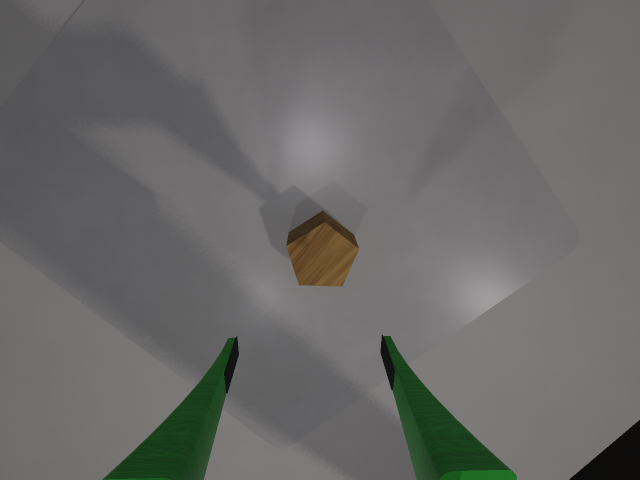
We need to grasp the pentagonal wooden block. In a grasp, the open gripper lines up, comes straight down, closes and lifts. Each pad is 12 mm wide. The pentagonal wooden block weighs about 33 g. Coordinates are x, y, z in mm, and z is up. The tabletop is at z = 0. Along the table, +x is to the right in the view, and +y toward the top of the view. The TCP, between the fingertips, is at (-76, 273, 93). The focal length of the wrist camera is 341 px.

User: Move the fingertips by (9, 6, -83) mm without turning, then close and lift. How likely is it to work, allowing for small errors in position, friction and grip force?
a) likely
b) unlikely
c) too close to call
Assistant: a

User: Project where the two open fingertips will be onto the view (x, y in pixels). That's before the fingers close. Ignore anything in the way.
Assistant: (269, 272) and (372, 271)

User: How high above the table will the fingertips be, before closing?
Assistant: 10 mm

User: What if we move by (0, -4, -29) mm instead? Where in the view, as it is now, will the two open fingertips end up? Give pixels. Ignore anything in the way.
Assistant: (247, 322) and (372, 321)

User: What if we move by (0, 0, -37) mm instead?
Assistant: (249, 310) and (370, 309)

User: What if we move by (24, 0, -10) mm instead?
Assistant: (282, 333) and (417, 332)

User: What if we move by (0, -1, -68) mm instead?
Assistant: (255, 288) and (363, 287)

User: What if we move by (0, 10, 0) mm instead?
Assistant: (236, 330) and (382, 329)

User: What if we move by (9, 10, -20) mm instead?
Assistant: (257, 310) and (389, 309)

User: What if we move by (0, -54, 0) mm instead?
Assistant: (245, 417) and (375, 415)
